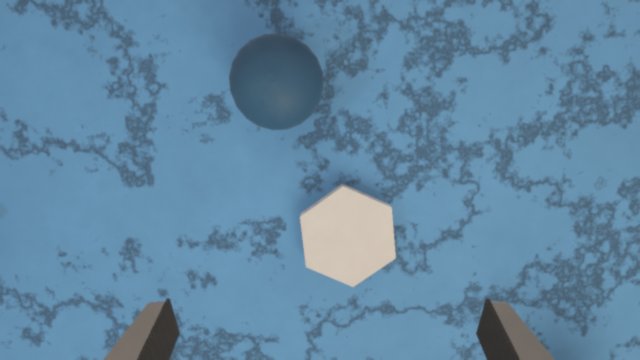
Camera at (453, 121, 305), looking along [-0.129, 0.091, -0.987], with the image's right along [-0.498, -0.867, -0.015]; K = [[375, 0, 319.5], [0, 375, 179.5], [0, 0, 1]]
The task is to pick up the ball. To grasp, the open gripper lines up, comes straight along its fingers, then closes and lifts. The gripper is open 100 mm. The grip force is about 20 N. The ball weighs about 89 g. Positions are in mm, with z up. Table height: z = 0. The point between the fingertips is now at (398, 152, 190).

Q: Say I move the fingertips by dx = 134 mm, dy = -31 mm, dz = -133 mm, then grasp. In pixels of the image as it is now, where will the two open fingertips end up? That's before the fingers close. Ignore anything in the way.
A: (184, 10) and (343, 8)

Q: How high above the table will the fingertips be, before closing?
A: 57 mm

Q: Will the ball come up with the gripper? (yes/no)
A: no
